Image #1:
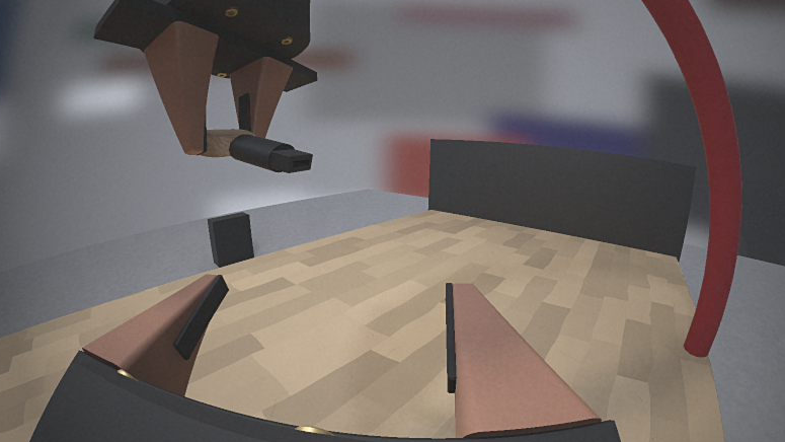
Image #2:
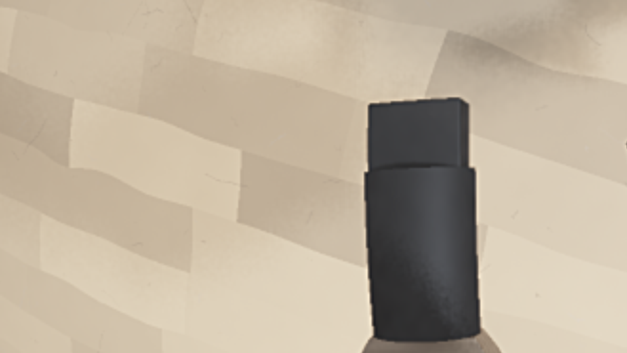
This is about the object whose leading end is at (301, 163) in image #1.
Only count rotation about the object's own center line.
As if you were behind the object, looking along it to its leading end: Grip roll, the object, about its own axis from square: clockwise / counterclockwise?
clockwise
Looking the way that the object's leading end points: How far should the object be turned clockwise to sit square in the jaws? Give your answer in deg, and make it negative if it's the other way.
-6
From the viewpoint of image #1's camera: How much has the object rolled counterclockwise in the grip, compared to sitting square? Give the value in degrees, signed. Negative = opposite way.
6
